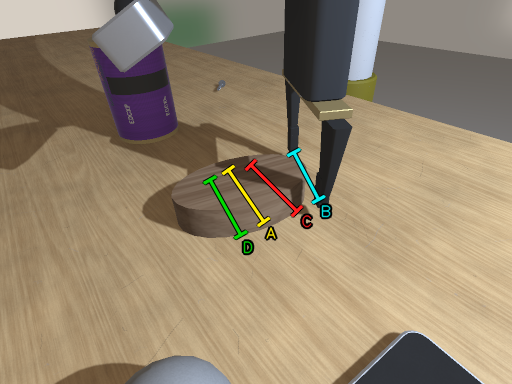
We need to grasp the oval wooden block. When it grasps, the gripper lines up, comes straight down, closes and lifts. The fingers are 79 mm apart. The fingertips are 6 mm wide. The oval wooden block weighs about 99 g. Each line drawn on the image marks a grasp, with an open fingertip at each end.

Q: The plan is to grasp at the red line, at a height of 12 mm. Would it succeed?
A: Yes.
